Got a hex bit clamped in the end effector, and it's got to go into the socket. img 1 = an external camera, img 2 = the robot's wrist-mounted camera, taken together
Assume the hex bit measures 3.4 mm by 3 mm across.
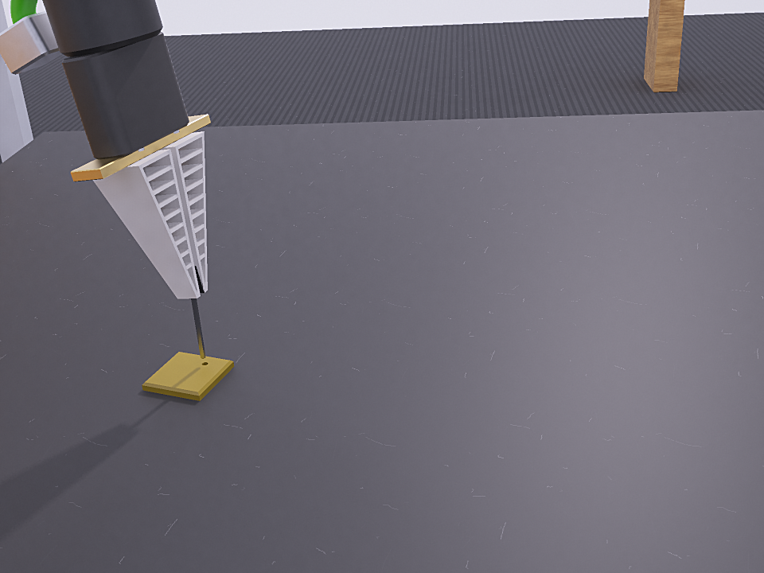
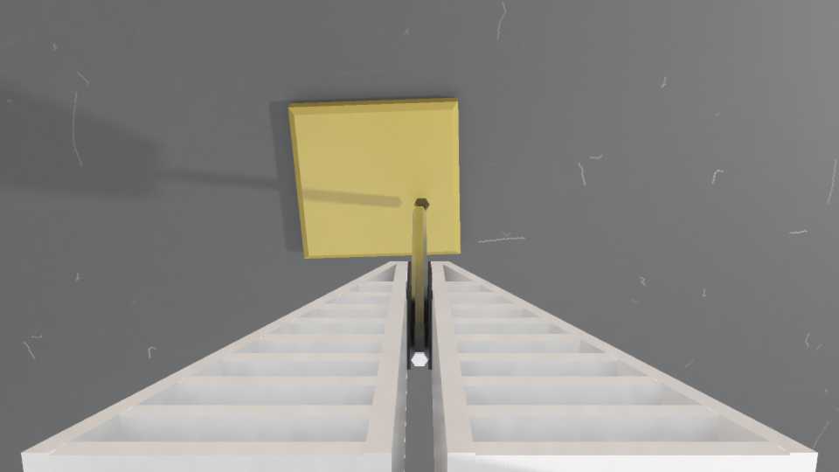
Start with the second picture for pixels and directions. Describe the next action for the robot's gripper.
Roll the hex bit 2° counterclockwise, as seen from its rear end. Then slide it straight in.
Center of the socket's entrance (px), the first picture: (204, 363)
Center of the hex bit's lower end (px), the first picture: (203, 357)
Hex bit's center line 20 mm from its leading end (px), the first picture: (198, 330)
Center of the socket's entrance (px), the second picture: (421, 204)
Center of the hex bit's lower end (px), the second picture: (419, 211)
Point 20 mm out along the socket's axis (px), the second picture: (421, 237)
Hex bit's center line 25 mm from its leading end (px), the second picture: (419, 254)
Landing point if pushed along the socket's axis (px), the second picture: (419, 204)
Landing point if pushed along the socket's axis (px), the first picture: (204, 364)
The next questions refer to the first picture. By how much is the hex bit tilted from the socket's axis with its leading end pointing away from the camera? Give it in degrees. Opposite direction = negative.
0
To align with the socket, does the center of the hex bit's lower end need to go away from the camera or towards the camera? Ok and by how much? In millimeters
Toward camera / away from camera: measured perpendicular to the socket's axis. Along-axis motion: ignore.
0.2 mm away
